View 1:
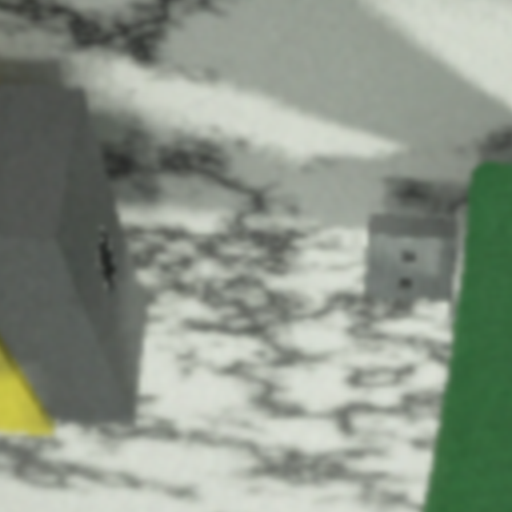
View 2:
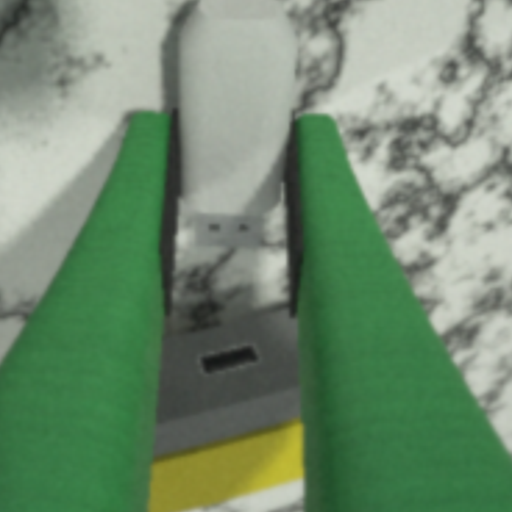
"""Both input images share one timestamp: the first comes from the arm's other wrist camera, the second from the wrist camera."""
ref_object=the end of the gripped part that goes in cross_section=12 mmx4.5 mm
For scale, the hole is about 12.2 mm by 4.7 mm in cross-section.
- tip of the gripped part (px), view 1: (366, 255)
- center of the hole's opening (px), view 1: (107, 263)
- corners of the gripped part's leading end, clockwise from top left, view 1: (369, 211), (368, 234), (363, 297), (364, 274)
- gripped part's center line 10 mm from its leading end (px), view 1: (438, 260)
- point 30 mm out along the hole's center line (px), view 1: (323, 274)
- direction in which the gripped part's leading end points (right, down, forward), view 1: [-1.00, -0.08, -0.04]
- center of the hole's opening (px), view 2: (229, 359)
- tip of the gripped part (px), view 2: (228, 238)
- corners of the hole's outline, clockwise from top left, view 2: (198, 357), (252, 343), (259, 360), (205, 374)
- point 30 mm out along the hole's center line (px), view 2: (235, 270)
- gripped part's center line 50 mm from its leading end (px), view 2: (239, 12)
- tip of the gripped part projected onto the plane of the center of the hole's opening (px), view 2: (222, 348)
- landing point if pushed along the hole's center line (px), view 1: (109, 241)
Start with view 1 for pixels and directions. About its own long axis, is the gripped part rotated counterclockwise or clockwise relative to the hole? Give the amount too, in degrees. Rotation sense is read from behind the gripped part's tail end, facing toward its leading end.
clockwise, 19°
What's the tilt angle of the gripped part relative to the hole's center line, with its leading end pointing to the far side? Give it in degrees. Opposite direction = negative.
1
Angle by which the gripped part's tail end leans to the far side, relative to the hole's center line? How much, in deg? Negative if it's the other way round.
-1
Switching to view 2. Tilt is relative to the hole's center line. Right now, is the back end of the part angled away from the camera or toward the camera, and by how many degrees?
Toward the camera, 2 degrees
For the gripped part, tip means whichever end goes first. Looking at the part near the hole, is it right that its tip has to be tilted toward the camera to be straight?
Yes
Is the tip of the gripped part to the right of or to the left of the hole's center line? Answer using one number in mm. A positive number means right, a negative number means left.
-1.6
